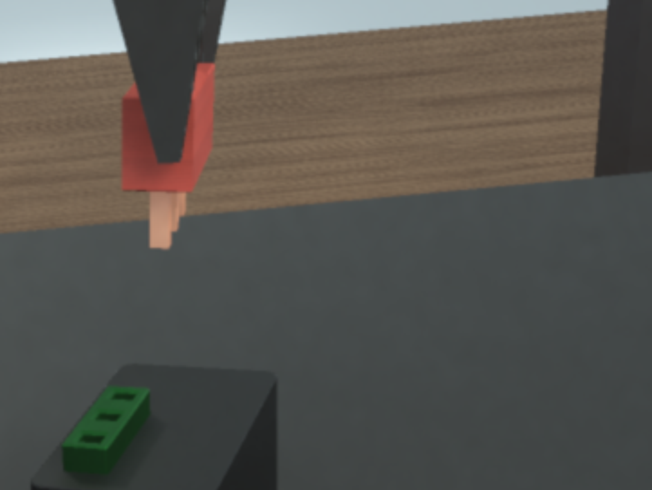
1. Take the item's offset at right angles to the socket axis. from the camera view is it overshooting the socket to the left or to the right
to the right

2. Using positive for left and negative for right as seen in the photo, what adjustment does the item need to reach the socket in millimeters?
+13.7 mm

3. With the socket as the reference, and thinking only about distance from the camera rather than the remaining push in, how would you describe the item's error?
Closer to the camera than the target

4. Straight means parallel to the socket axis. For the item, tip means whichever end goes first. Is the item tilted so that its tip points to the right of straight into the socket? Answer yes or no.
no

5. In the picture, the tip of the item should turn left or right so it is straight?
right
